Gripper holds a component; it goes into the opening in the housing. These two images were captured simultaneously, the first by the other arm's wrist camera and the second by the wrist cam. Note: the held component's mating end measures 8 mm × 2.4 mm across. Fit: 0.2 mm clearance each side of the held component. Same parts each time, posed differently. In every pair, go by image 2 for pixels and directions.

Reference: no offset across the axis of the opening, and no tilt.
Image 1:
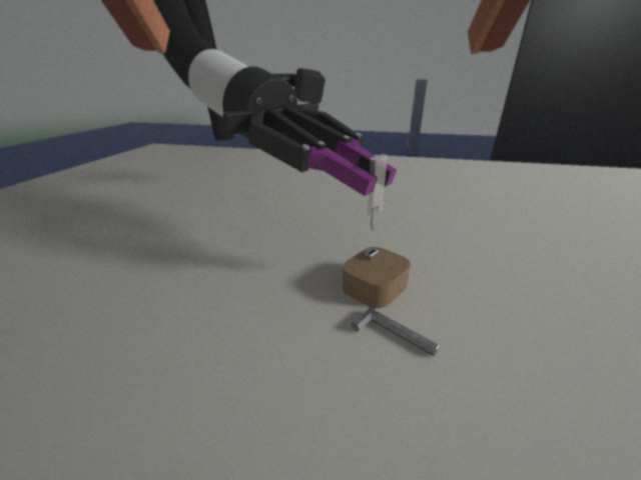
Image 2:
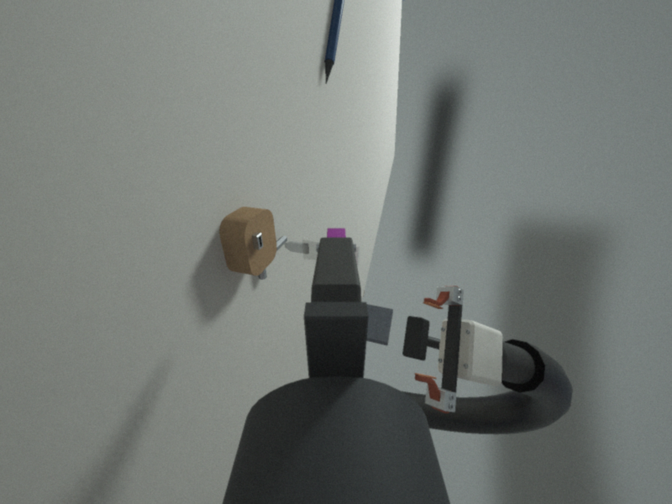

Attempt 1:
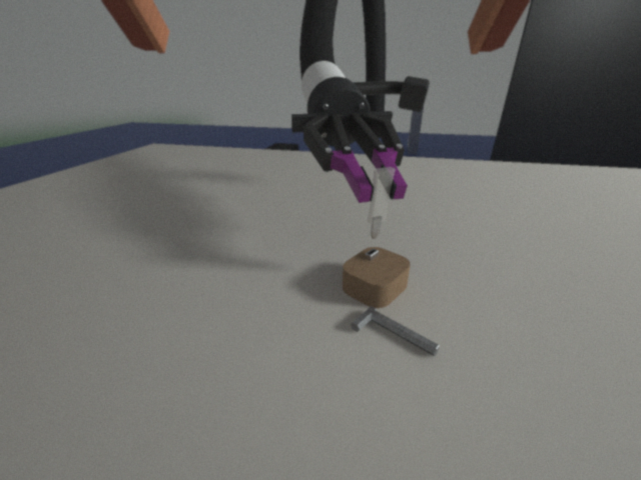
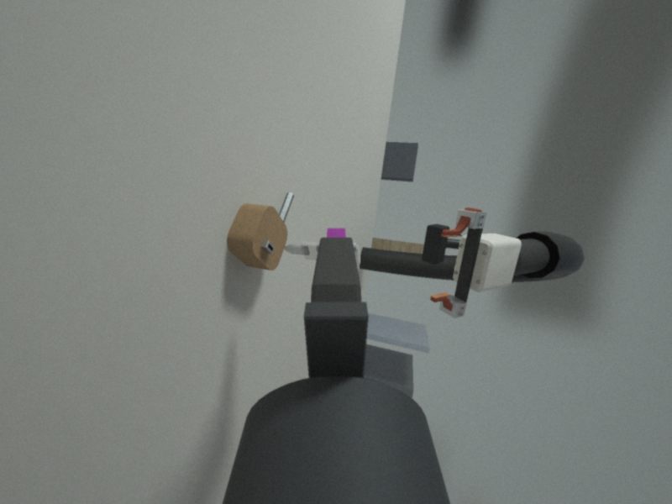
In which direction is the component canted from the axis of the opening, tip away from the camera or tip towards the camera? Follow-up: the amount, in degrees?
0.4° away
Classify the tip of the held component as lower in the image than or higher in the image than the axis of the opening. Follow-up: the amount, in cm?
0.07 cm higher
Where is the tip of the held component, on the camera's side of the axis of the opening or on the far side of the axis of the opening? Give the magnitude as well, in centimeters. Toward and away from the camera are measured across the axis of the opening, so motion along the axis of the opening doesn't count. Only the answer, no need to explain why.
0.11 cm to the camera's side
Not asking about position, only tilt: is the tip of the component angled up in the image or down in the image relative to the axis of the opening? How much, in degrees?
3.6° down
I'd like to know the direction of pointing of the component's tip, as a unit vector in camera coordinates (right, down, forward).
[-0.96, -0.08, 0.26]

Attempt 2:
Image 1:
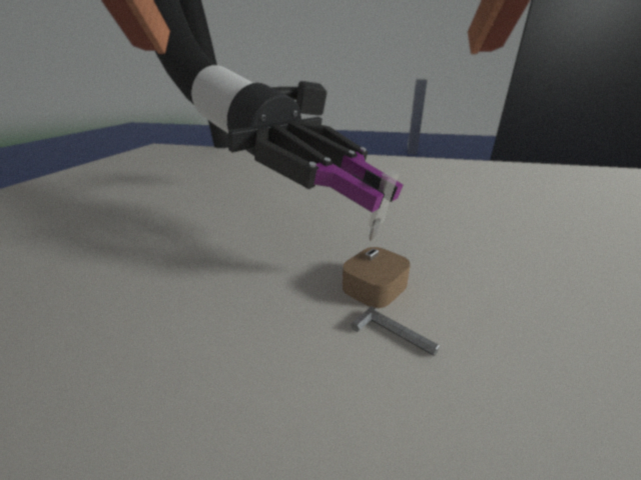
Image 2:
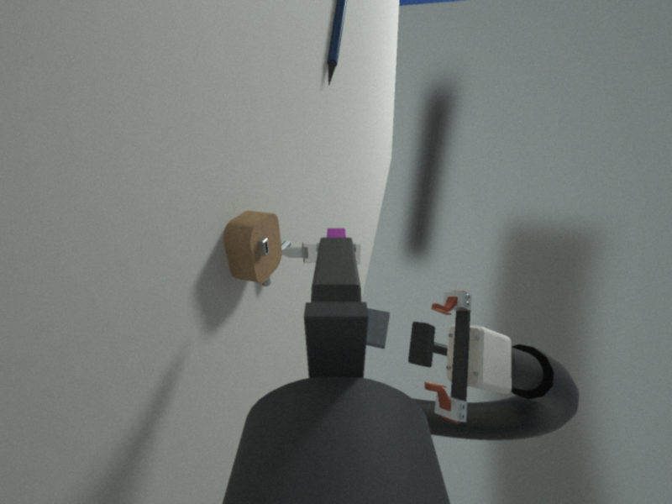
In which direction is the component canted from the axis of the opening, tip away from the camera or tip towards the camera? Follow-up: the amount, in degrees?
8.4° towards
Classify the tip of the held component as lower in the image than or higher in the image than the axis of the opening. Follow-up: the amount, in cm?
0.18 cm lower
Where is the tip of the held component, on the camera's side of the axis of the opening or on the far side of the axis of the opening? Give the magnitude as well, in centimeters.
0.10 cm to the far side
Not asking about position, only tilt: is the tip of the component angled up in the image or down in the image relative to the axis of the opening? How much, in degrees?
7.4° down
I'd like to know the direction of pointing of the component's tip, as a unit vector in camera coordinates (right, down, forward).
[-1.00, -0.02, 0.09]

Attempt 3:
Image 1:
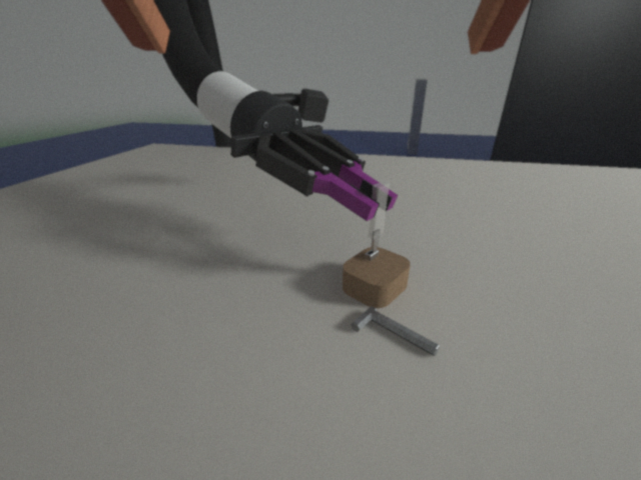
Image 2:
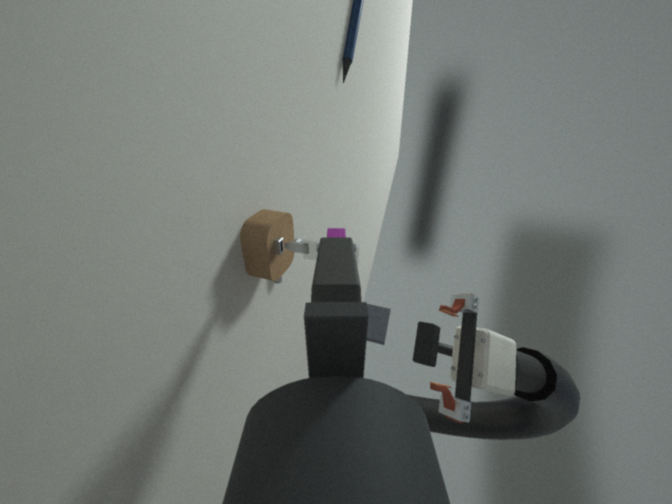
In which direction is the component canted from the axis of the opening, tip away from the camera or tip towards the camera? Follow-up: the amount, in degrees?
0.6° away
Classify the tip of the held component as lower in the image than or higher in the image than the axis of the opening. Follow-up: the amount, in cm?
0.12 cm higher
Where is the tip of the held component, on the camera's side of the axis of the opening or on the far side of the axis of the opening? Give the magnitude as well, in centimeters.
0.18 cm to the far side
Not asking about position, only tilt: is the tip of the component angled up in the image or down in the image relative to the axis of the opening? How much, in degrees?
1.5° down
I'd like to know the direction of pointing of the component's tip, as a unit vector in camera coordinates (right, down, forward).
[-0.96, -0.14, 0.25]

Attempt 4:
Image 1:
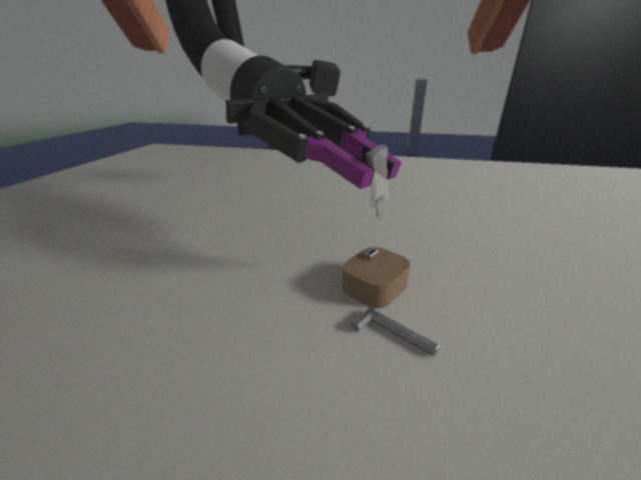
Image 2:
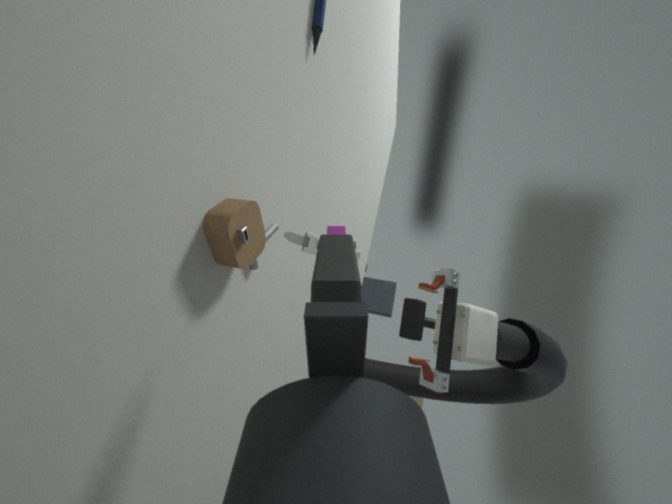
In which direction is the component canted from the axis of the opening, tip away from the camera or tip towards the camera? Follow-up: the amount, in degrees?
9.7° towards
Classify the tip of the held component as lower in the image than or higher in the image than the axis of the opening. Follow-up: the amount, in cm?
0.49 cm higher
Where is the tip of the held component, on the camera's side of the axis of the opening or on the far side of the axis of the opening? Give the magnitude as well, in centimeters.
0.10 cm to the far side
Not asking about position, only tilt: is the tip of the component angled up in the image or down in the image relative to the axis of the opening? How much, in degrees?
11.6° up
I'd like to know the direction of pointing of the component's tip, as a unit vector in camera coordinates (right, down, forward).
[-0.94, -0.34, 0.08]
